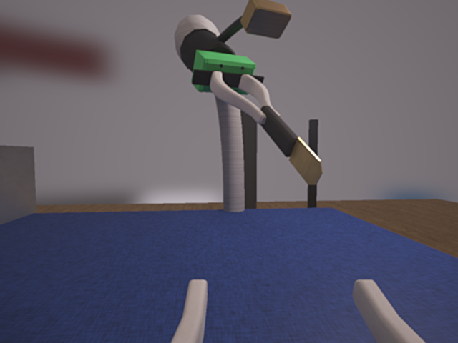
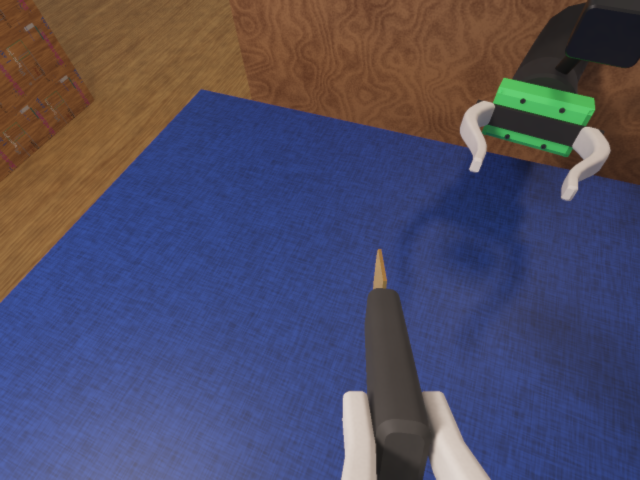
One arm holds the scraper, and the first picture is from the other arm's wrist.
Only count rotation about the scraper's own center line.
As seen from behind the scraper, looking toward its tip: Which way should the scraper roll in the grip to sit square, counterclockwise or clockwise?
Counterclockwise
